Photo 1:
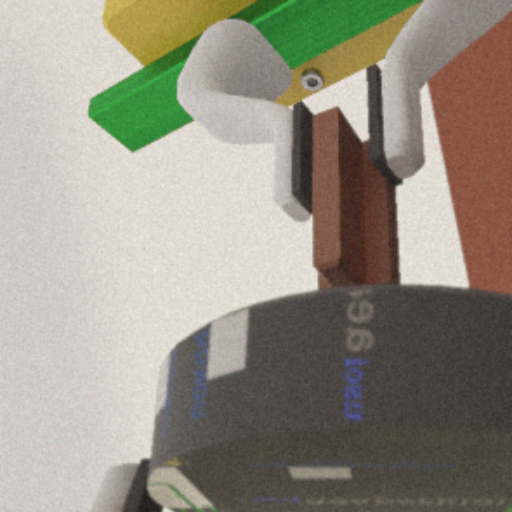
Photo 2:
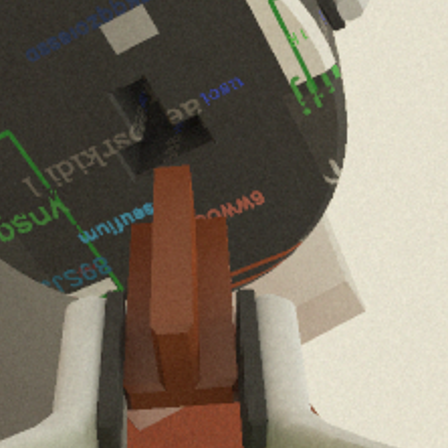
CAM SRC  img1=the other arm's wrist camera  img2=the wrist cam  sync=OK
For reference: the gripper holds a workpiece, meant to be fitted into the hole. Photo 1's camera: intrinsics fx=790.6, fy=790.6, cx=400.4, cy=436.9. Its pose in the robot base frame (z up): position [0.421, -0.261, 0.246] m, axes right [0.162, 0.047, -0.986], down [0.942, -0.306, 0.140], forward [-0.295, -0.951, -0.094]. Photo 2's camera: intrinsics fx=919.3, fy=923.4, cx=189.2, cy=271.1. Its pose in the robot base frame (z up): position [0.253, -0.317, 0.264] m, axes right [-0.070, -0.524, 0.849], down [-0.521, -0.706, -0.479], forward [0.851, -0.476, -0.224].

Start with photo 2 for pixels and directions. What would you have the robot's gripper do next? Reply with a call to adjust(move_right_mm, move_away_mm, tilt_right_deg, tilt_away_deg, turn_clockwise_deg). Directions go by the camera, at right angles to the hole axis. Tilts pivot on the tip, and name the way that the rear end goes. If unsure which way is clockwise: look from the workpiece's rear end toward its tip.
adjust(-5.7, -1.1, -5, -3, -24)
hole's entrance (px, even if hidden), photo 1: [368, 389]
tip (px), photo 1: [346, 288]
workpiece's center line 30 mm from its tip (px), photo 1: [343, 137]
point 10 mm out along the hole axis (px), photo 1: [369, 324]
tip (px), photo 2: [176, 203]
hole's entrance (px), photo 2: [150, 124]
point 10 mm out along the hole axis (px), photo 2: [142, 157]
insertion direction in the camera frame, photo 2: [0.07, -0.59, 0.80]
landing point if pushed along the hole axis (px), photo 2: [186, 138]
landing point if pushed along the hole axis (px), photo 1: [343, 400]
